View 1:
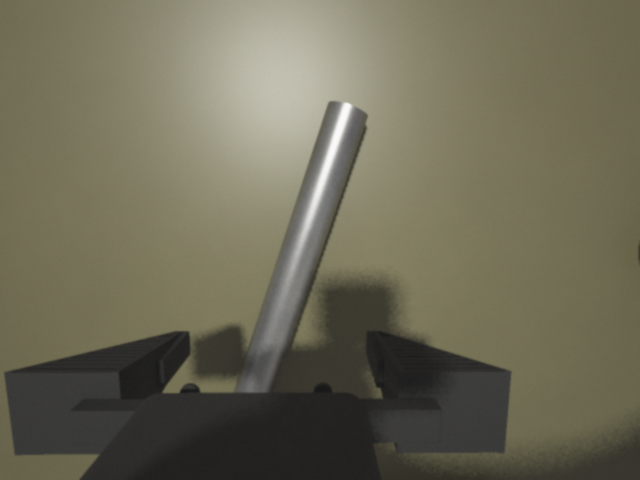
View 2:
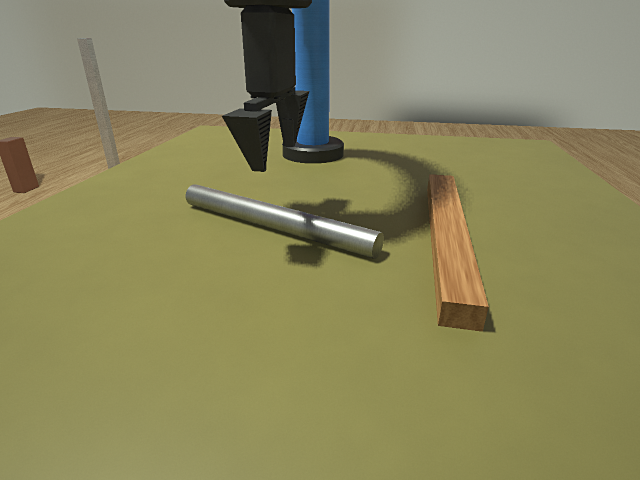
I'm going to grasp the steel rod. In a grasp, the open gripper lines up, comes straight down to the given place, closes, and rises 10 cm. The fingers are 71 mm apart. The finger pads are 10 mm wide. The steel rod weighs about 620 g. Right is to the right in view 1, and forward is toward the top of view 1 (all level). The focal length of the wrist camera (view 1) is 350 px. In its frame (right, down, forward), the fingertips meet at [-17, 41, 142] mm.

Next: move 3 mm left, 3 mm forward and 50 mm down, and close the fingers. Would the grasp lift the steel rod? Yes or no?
No
